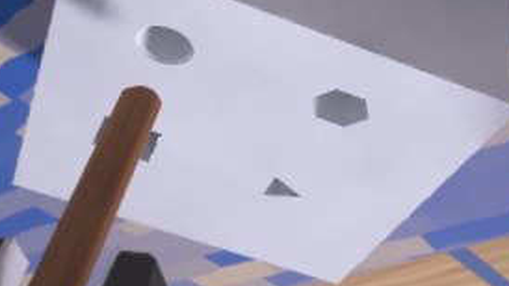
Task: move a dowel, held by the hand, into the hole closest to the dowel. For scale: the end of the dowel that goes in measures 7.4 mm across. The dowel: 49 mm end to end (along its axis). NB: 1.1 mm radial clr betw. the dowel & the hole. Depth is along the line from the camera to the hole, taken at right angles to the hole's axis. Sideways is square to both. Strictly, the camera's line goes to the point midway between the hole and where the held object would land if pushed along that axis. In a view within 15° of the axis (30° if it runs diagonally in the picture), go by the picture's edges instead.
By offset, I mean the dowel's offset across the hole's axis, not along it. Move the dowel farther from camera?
No
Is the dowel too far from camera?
Yes
